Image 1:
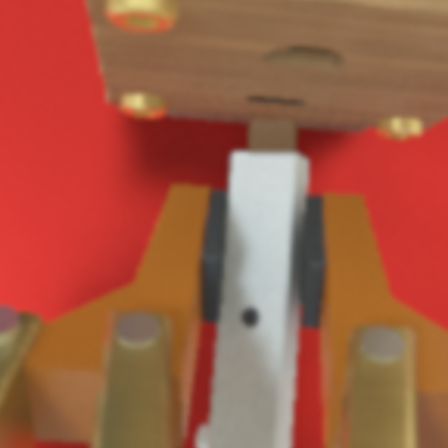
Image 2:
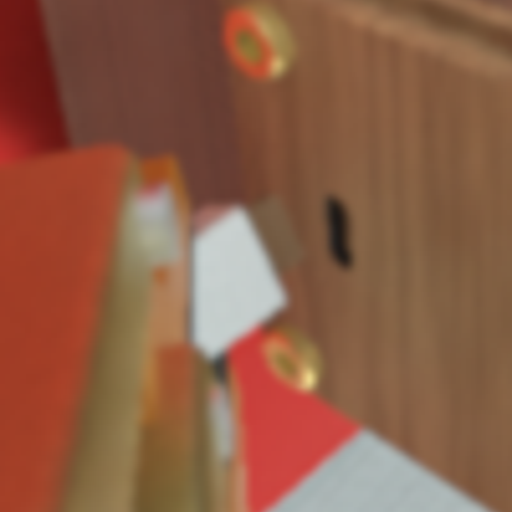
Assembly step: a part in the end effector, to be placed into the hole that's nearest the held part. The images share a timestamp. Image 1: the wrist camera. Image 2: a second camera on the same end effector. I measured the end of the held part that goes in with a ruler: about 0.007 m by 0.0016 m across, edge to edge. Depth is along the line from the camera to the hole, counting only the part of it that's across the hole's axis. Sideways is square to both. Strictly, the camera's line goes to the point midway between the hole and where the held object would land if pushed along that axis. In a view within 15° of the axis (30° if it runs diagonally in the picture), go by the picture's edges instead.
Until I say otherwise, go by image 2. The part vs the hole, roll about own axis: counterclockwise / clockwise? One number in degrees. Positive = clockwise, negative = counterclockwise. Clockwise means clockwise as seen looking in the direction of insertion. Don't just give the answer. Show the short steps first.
Across its tip, its midline runs from (270, 191) to (301, 258)
Matched to the hole, that would run from (283, 195) to (288, 254)
So it's rolled about 28° counterclockwise
So: -28

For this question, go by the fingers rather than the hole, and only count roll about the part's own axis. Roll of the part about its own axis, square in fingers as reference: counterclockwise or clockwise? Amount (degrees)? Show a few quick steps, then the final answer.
Across its tip, its midline runs from (270, 191) to (301, 258)
Square in the fingers, that would run from (279, 193) to (292, 256)
So it's rolled about 21° counterclockwise
So: 21° counterclockwise

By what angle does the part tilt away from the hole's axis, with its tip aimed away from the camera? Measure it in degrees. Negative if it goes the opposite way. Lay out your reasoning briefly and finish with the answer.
If it were straight, the part would be seen about 59° from end-on
It's seen about 58° from end-on
Its back end leans 59 - 58 = 1° closer to the camera, so its tip points farther from the camera
So: +1
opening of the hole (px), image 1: (276, 100)
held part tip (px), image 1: (273, 120)
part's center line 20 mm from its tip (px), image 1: (263, 262)
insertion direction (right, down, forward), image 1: [0.07, -0.98, 0.20]
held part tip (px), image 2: (285, 225)
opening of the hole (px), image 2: (338, 233)
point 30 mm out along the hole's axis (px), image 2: (78, 429)
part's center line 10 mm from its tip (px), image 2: (205, 282)
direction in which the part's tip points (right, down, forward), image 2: [0.76, -0.46, 0.46]
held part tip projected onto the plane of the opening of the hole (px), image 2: (299, 215)
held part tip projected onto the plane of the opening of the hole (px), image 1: (274, 108)

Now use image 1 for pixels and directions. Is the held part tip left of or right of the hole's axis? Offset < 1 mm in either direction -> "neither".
neither

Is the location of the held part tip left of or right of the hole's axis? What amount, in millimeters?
0.2 mm left
